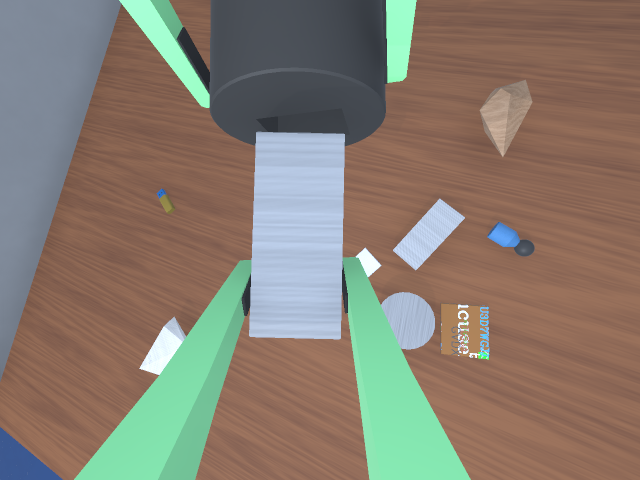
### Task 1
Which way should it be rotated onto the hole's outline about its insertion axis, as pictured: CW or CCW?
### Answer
CCW
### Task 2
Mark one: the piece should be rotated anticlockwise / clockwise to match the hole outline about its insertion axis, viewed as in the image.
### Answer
anticlockwise
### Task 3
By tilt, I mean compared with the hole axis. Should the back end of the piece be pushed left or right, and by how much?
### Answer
Right, 2°
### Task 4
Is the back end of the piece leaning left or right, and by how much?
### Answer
Left, 2°
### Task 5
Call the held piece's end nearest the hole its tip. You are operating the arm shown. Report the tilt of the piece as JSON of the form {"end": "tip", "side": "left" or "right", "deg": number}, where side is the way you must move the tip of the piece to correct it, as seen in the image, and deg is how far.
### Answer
{"end": "tip", "side": "left", "deg": 2}
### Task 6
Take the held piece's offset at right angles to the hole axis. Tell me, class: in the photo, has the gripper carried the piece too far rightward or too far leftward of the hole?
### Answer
It has carried it too far leftward.
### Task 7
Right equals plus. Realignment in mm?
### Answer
1 mm
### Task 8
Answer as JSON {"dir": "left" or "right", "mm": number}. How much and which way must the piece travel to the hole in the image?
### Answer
{"dir": "right", "mm": 1}
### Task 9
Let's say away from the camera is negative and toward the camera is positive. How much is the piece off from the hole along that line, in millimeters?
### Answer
+5 mm
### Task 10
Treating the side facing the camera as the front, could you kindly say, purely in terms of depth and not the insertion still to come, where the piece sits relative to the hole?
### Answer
In front of it
